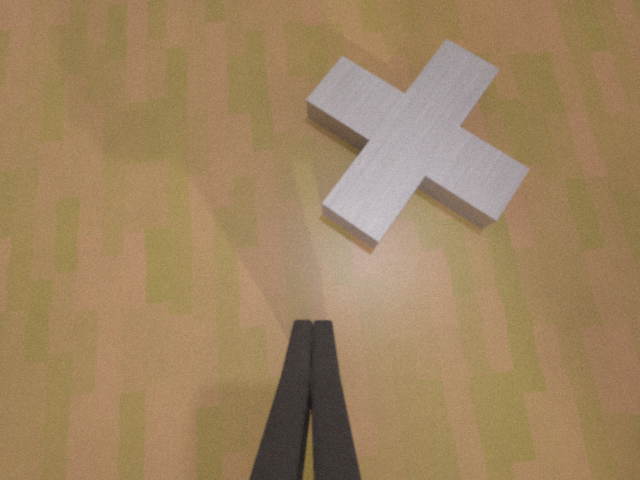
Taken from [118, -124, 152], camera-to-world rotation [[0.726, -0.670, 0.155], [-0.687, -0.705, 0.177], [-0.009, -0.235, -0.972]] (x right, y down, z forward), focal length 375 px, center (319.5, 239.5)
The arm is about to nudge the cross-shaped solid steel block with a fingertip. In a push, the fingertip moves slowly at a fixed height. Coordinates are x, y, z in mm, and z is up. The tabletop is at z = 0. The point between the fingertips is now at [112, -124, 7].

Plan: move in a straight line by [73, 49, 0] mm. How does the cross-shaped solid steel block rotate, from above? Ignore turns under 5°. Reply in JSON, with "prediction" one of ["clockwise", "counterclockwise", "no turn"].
{"prediction": "clockwise"}
